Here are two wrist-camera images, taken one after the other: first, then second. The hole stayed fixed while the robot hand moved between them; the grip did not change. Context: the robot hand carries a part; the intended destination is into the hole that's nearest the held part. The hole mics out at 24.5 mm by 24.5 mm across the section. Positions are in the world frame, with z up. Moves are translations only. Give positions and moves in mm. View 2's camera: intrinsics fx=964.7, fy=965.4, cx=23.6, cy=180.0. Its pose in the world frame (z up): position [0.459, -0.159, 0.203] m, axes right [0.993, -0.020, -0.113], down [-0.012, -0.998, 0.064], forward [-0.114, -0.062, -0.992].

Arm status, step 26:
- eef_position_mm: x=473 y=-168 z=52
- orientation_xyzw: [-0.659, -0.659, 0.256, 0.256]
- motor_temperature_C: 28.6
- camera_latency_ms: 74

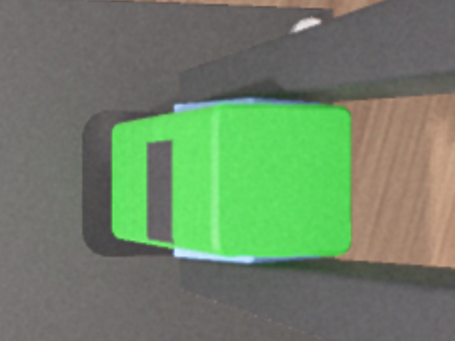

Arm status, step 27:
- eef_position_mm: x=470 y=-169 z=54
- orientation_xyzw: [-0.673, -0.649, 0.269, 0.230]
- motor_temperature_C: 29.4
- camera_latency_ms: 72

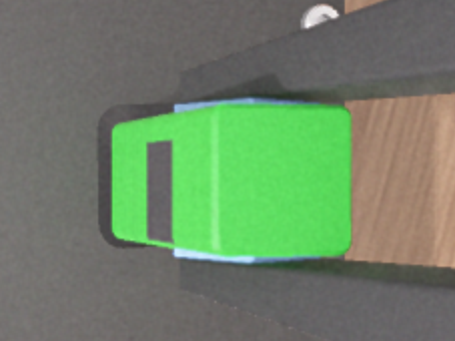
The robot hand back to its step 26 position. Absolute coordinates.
x=473 y=-168 z=52
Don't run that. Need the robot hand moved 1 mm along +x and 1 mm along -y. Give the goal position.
x=471 y=-170 z=54
